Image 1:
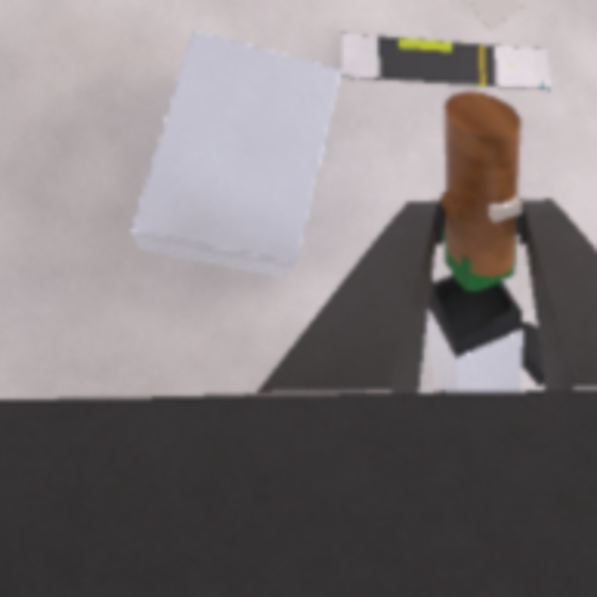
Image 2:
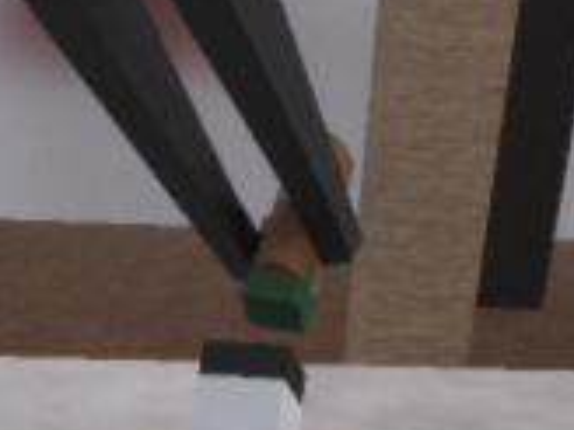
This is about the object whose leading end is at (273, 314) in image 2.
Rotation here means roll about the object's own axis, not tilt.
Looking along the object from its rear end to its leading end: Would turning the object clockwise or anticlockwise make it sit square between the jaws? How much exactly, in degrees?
clockwise, 29 deg
